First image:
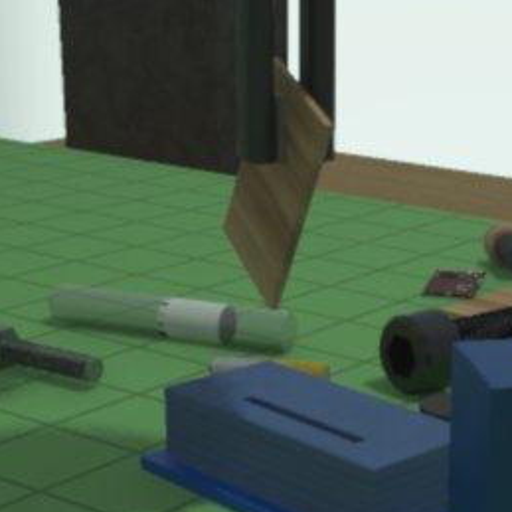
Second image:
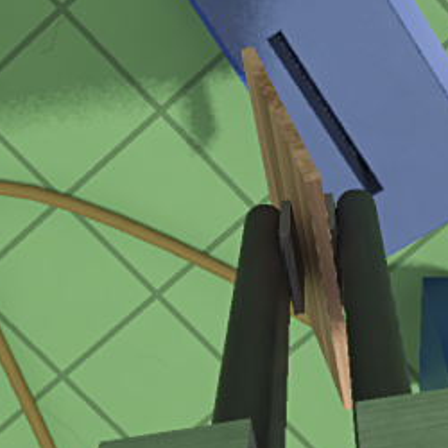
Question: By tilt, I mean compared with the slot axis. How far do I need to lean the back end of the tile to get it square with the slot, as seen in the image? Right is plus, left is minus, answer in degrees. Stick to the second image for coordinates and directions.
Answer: -14°
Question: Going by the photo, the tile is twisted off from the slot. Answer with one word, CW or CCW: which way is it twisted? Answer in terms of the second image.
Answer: CW
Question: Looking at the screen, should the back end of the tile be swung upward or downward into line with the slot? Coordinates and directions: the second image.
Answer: upward
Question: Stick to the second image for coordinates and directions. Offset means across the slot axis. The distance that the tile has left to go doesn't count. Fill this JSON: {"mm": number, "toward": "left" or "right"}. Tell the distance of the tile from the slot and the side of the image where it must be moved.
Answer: {"mm": 15, "toward": "right"}
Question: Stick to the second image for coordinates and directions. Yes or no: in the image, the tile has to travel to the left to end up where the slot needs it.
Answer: No
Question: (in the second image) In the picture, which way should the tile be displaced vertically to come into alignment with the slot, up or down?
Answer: Down
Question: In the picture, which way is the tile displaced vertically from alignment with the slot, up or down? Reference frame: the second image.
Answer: Up
